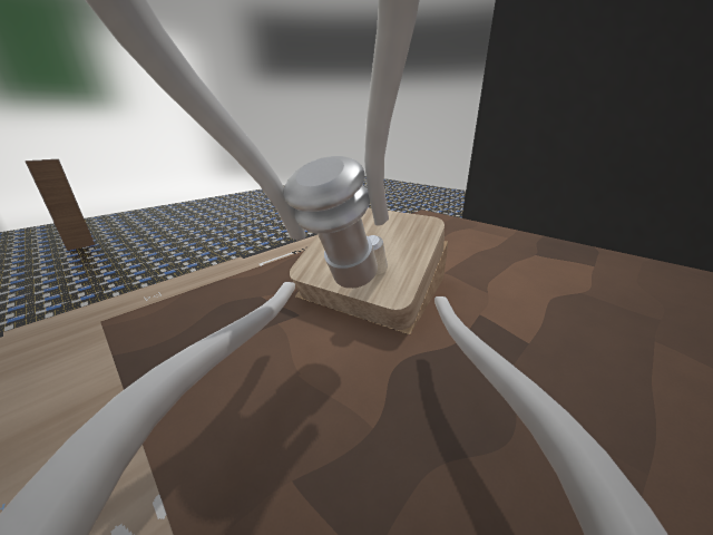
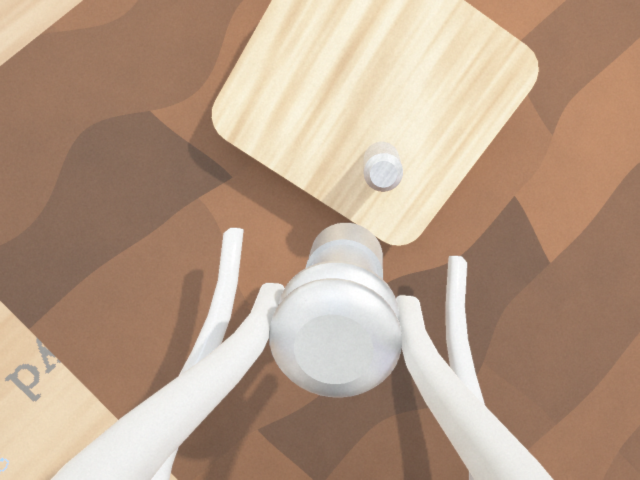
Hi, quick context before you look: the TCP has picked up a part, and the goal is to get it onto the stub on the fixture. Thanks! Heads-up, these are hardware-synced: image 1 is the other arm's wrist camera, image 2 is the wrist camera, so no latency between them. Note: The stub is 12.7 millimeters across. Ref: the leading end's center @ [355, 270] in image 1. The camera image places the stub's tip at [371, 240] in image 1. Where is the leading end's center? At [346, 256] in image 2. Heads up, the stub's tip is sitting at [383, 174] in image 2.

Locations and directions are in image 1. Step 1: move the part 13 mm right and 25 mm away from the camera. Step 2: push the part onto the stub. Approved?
Yes. It's already straight, so go ahead.
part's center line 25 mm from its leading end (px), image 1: [342, 234]
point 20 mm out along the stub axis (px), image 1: [365, 213]
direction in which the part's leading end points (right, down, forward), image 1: [0.23, 0.65, 0.72]
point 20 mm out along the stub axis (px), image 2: [385, 190]
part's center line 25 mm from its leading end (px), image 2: [341, 289]
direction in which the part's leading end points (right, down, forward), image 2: [0.09, -0.34, 0.93]
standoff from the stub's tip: 6 mm
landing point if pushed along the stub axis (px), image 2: [346, 249]
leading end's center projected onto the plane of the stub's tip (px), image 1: [357, 277]
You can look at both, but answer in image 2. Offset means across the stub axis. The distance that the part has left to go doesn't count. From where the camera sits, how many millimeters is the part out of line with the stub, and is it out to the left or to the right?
12 mm, to the left
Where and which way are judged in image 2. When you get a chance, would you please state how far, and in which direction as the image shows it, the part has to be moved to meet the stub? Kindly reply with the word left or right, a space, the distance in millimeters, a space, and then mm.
right 12 mm
